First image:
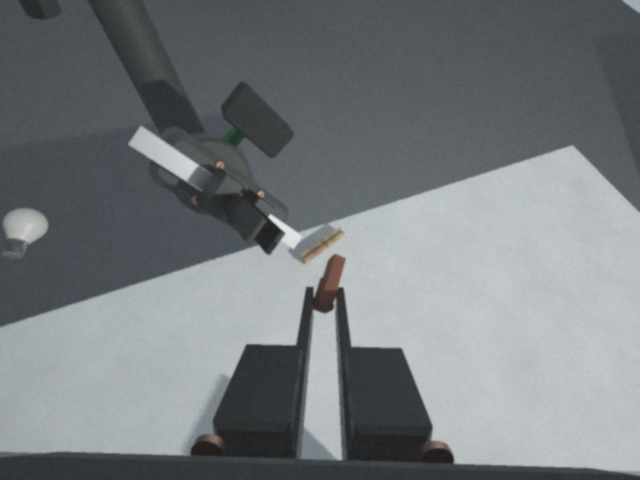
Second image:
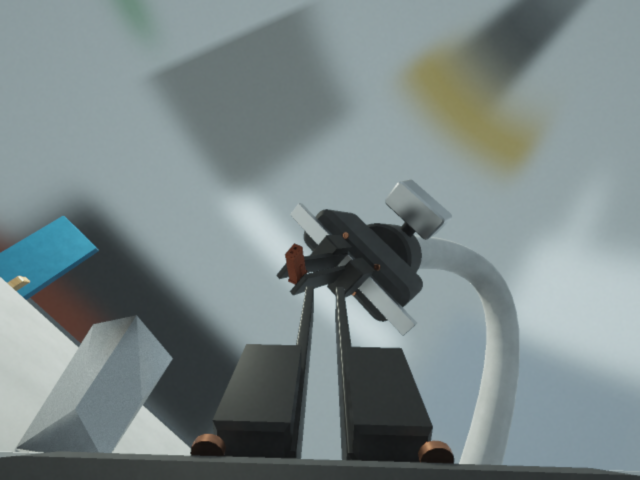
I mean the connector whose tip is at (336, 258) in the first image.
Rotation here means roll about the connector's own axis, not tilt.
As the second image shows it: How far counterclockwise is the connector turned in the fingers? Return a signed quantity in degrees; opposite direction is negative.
+19
